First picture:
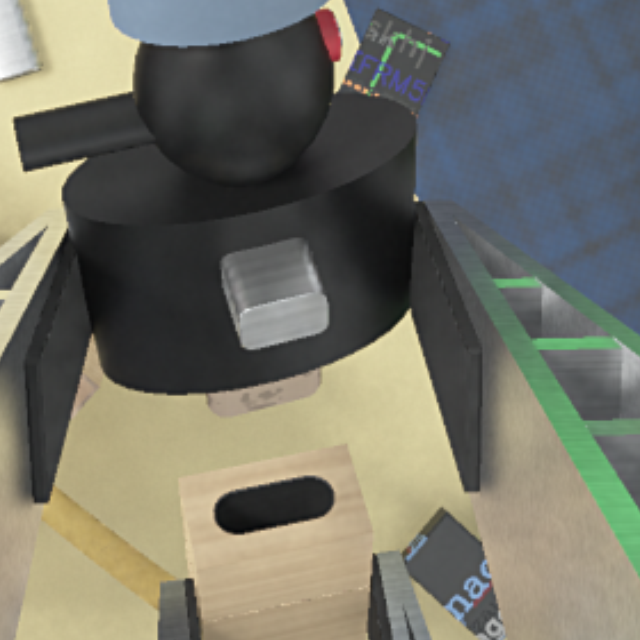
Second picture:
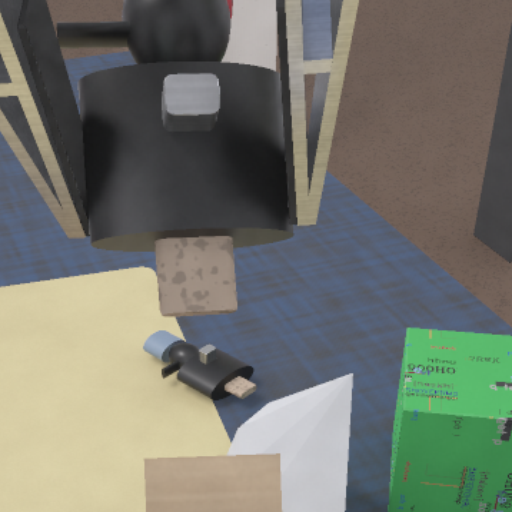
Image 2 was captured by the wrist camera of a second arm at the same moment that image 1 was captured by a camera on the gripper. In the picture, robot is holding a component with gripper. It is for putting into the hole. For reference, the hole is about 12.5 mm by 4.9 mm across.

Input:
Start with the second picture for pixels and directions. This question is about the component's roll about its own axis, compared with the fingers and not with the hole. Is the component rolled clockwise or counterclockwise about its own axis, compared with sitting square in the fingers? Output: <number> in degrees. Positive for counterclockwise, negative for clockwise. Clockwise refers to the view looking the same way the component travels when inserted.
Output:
+13
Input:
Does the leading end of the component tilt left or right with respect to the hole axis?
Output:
right
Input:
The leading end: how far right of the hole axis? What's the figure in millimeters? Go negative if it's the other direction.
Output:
-0.7
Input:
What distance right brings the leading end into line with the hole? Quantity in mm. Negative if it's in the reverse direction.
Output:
+0.7
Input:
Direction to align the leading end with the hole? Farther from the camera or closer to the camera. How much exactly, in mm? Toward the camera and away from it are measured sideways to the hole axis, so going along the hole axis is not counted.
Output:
0.1 mm farther
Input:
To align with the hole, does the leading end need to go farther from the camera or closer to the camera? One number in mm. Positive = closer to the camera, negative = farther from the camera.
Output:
-0.1
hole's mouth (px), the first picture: (274, 504)
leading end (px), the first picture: (264, 393)
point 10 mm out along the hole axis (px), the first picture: (273, 451)
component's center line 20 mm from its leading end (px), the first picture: (251, 258)
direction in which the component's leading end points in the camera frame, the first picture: [0.05, 0.71, 0.70]
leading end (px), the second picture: (199, 313)
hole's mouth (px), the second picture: (209, 456)
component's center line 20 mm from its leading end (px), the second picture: (188, 170)
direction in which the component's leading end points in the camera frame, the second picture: [0.08, 1.00, 0.02]
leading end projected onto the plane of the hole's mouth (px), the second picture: (204, 457)
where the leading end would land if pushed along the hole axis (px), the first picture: (267, 506)
